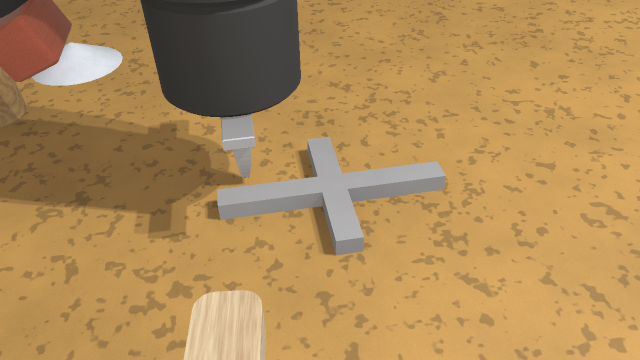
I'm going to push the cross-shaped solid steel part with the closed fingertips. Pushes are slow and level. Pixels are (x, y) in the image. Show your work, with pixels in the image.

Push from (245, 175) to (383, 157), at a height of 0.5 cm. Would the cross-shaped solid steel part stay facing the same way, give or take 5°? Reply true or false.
Center of mass: (332, 189)
Looking along the push, its line passes 2.4 cm left of the center of mass.
Pushing on the left turns it clockwise.
Answer: false
